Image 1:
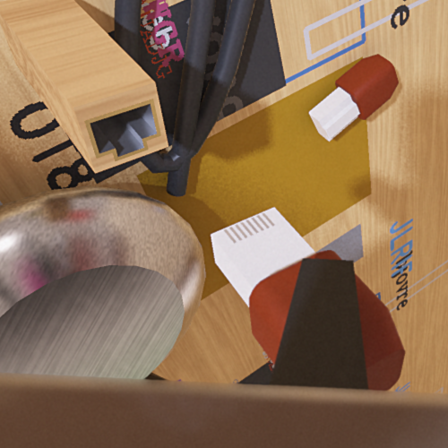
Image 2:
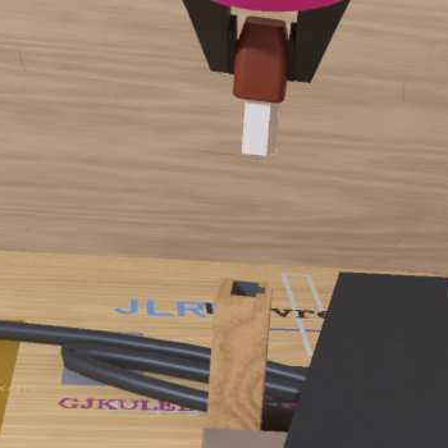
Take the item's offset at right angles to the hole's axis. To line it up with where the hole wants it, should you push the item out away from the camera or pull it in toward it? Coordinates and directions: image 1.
Pull in
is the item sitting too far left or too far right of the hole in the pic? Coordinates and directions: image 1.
too far right
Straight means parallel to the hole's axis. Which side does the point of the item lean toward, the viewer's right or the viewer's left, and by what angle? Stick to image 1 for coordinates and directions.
The viewer's right, 2°
